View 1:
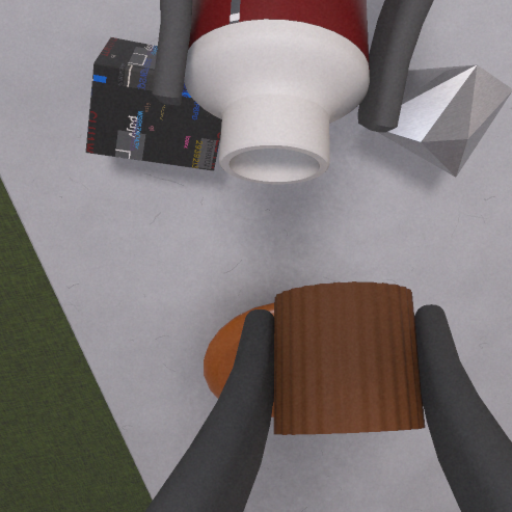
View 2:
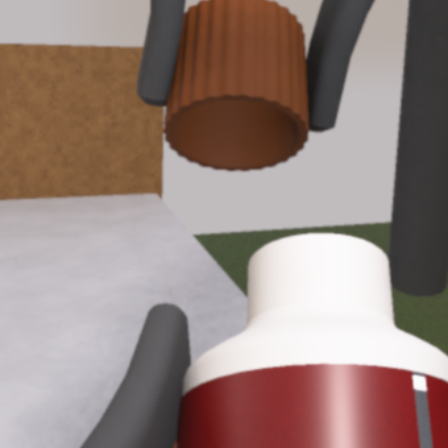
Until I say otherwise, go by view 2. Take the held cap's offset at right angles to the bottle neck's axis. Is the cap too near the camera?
No
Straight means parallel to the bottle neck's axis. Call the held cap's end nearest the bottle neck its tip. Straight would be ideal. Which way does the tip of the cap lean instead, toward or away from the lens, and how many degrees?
Away from the lens, 2°
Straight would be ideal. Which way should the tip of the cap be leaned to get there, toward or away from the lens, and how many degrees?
Toward the lens, 2°
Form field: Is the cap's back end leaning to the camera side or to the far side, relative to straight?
The back end leans 2° to the camera side.
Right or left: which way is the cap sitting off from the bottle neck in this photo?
left
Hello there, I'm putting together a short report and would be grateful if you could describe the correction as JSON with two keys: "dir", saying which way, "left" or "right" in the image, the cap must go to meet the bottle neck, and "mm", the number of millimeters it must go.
{"dir": "right", "mm": 17}
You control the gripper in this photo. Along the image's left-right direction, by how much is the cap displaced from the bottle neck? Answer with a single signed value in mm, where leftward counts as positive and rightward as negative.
+17 mm
